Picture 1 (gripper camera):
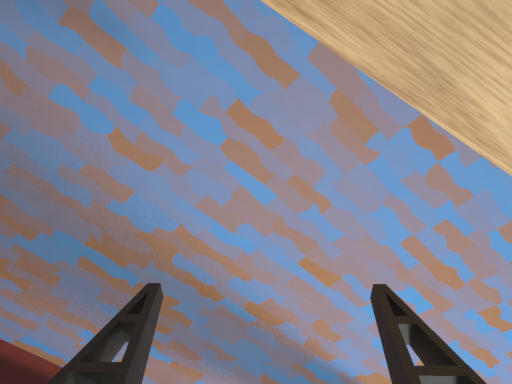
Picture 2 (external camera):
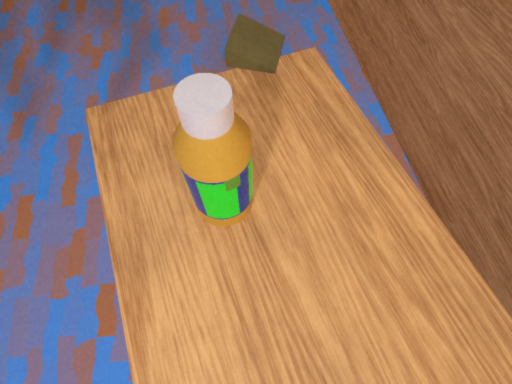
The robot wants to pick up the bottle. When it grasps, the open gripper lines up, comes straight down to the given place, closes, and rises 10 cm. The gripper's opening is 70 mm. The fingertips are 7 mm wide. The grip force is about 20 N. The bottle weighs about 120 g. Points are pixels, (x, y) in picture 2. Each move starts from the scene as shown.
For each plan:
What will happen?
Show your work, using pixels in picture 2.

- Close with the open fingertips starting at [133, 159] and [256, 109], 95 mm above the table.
Way in: clear.
The fingers overlap it by 21 mm from their tips.
Width at the pads: 31 mm
Once gripped, the pads press on it about 15° from head-on.
Weight: about 120 g
Center of mass: [217, 167], 4 mm horizontally from the middle of where it's gripped
The pads can hold that.
Answer: It's held firmly, and lifts cleanly.

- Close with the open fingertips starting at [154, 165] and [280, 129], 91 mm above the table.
Way in: clear.
The fingers overlap it by 26 mm from their tips.
They meet a corner or a slope.
That's too steep for friction to hold.
Answer: It slips out of the fingers as they lift.

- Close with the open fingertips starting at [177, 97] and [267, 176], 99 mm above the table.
Way in: clear.
The fingers overlap it by 18 mm from their tips.
Width at the pads: 30 mm
Once gripped, the pads press on it head-on.
Weight: about 120 g
Center of mass: [217, 167], 2 mm horizontally from the middle of where it's gripped
The pads can hold that.
Answer: It's held firmly, and lifts cleanly.
